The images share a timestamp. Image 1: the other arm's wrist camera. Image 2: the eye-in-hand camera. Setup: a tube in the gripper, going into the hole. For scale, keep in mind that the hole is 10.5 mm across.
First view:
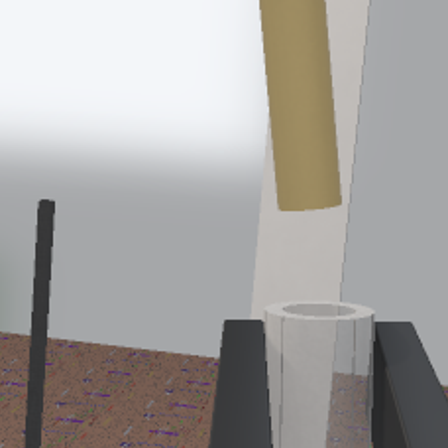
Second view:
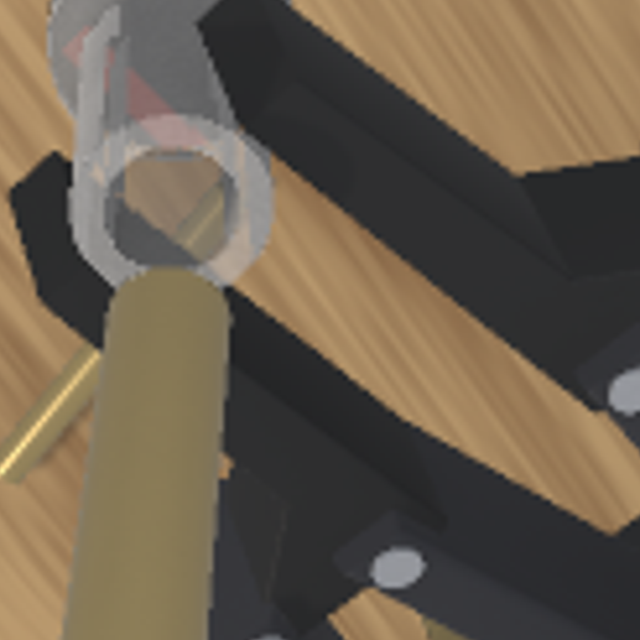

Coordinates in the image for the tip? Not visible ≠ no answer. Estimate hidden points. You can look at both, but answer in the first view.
(309, 206)

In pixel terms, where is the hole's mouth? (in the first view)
(319, 309)

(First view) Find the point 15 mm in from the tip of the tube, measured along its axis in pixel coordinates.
(300, 98)

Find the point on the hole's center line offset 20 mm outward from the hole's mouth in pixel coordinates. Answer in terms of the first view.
(322, 169)

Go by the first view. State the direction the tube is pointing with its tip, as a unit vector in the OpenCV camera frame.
[0.10, 0.98, 0.15]

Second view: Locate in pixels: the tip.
(168, 320)

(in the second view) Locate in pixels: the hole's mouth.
(171, 210)

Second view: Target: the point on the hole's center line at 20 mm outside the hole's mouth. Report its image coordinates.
(172, 320)

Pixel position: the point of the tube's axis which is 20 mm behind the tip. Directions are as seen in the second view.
(152, 473)

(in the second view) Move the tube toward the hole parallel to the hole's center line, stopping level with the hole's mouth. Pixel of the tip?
(168, 238)

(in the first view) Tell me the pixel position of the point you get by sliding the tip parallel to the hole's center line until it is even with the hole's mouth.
(307, 311)

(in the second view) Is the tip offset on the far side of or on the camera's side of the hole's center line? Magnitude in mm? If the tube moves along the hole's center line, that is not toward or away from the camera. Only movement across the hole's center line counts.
2.4 mm to the far side

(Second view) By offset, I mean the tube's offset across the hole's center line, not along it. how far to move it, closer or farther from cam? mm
closer, 2.4 mm

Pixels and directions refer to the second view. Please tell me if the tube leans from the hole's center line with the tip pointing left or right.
right

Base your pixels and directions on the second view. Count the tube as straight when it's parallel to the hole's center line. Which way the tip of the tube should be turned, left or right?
It should be turned to the left.

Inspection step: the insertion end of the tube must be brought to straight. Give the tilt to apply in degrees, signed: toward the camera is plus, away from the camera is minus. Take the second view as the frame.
-6°

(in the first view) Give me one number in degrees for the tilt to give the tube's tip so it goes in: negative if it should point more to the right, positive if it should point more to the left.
+6°
